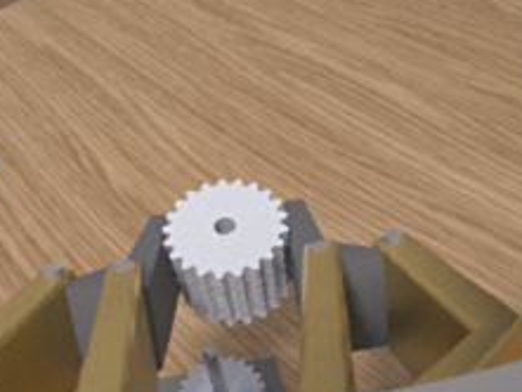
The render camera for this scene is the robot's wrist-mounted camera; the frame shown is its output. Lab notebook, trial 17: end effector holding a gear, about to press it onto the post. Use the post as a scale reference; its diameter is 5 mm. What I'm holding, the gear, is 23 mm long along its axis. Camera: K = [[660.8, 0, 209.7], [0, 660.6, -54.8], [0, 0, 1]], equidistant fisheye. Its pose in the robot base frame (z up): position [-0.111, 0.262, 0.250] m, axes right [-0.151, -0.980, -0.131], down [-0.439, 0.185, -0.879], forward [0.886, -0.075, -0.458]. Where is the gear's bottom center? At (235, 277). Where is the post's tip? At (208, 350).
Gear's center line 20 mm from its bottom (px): (226, 234)
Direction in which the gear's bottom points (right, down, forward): [0.14, 0.87, 0.47]
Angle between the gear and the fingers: 58°
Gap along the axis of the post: 39.2 mm
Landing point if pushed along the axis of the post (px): (249, 343)
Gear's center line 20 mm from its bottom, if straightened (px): (227, 233)
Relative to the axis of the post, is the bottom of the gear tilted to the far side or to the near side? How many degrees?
Far side, 1°
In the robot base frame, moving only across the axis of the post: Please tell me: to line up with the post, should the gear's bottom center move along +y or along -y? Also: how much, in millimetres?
+y, 12.6 mm
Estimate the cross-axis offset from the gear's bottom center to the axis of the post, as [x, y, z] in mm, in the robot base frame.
[0.7, 12.6, 0.0]
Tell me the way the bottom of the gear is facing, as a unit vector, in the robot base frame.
[0.01, -0.01, -1.00]
